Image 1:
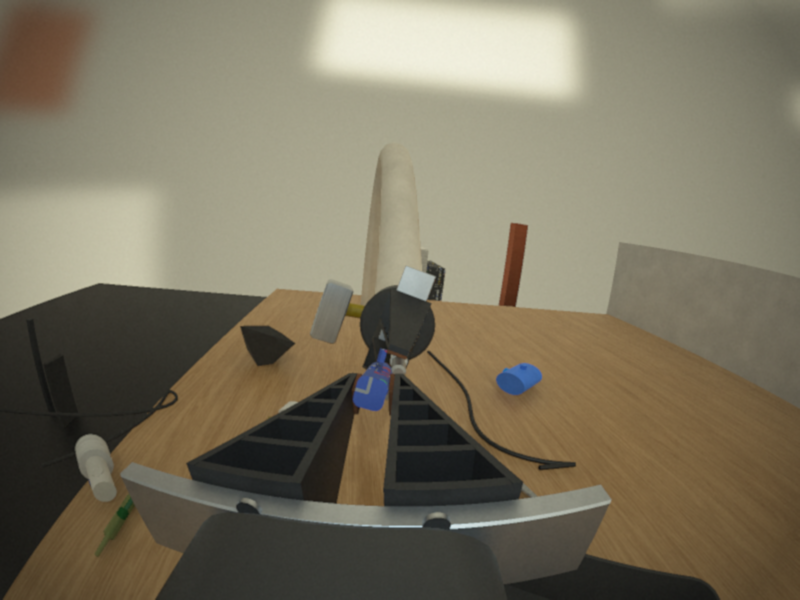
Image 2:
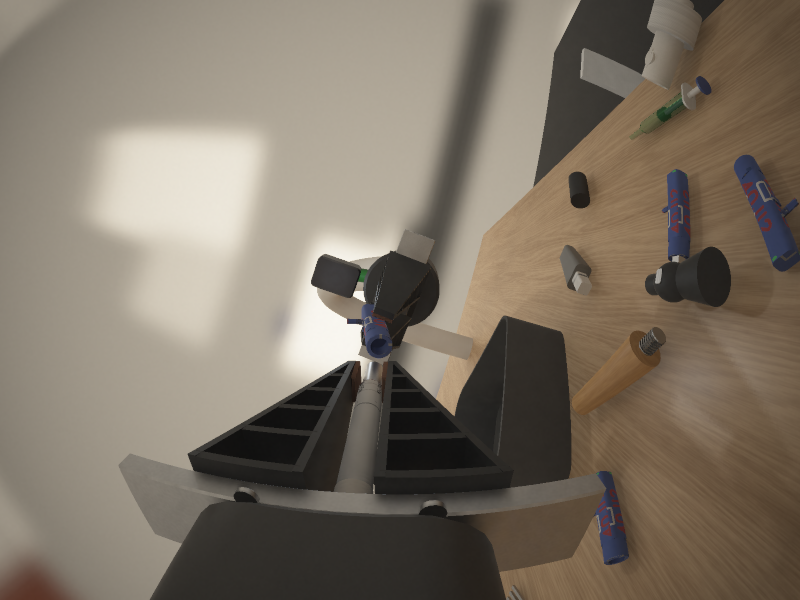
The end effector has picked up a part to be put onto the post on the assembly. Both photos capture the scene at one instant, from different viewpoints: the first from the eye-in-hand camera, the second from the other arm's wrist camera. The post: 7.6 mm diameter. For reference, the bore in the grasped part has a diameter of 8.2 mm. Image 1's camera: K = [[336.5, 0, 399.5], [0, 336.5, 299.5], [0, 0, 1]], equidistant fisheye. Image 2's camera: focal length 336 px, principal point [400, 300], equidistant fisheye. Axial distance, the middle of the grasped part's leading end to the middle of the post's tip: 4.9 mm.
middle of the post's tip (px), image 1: [398, 372]
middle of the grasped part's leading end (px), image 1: [379, 373]
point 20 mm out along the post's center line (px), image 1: [397, 386]
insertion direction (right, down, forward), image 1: [0.01, -0.09, 1.00]
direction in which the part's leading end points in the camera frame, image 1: [0.00, 0.09, 1.00]
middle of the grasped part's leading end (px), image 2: [379, 346]
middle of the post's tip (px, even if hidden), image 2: [374, 368]
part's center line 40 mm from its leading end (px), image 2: [372, 317]
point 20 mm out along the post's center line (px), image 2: [377, 351]
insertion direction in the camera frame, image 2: [0.00, 0.22, -0.98]
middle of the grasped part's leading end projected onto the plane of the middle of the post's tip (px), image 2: [378, 350]
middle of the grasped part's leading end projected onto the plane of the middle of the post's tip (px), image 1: [380, 371]
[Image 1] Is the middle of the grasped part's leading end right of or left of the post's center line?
left
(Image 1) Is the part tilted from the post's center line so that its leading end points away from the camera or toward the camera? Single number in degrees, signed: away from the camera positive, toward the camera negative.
+10
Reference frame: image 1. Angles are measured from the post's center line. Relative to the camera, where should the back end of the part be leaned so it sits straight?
Away from the camera
